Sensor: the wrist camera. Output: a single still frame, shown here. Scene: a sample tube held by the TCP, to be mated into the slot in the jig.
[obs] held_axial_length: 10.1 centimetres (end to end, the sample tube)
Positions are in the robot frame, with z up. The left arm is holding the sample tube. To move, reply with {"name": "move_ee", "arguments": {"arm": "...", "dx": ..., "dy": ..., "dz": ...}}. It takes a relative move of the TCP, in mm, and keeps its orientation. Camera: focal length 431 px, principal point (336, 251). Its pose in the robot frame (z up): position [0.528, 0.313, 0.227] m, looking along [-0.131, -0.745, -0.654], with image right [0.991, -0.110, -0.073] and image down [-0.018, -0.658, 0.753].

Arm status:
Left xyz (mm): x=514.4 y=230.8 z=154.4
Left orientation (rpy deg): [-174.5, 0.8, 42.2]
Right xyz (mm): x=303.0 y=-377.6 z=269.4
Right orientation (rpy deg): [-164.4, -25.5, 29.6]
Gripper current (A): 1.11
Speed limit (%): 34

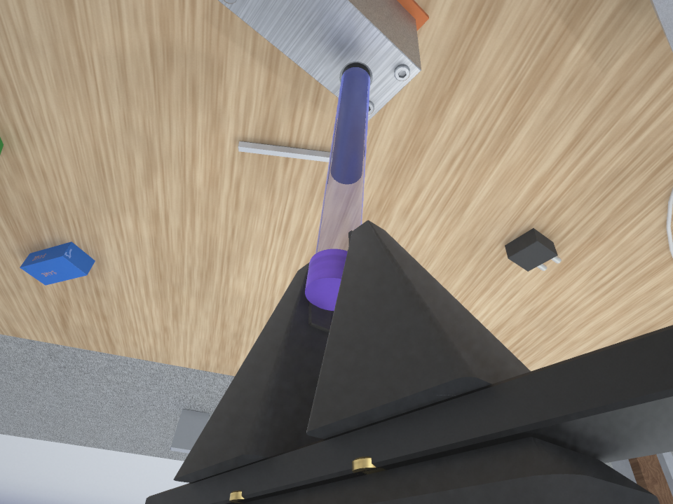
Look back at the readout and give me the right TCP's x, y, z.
x=303.0 y=-377.6 z=269.4
